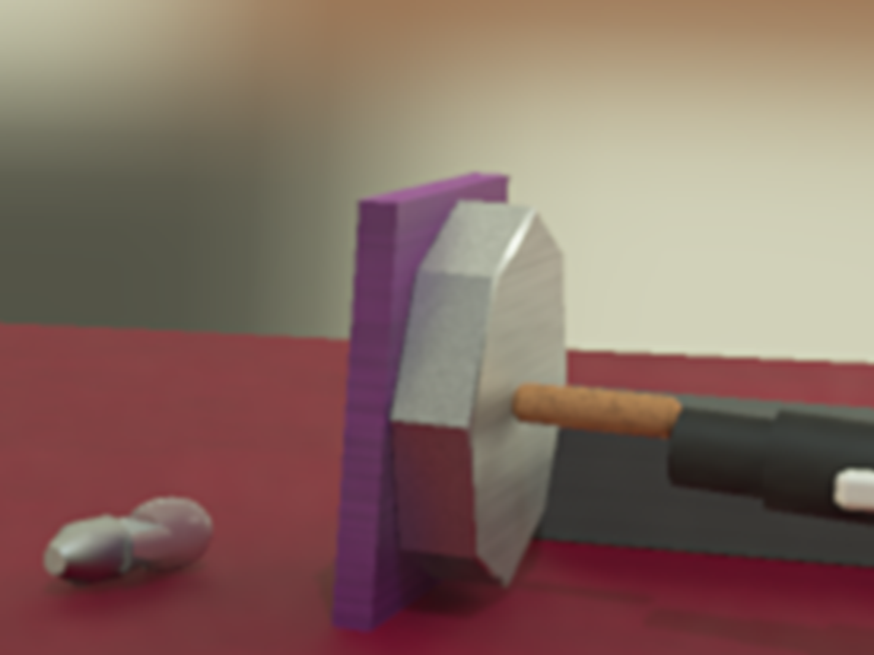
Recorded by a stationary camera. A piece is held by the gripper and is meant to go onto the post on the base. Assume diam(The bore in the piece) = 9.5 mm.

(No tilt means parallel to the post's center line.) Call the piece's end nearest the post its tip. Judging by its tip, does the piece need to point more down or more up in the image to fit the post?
down

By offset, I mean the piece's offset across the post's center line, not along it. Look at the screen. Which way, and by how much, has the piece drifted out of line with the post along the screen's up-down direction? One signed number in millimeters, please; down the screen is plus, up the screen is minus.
+5.6 mm

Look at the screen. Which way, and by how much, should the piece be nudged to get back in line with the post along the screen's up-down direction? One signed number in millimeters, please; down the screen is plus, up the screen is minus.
-5.6 mm

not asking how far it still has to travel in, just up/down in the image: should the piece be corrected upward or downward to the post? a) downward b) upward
b

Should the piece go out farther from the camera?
Yes

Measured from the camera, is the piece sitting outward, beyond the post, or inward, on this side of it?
Inward
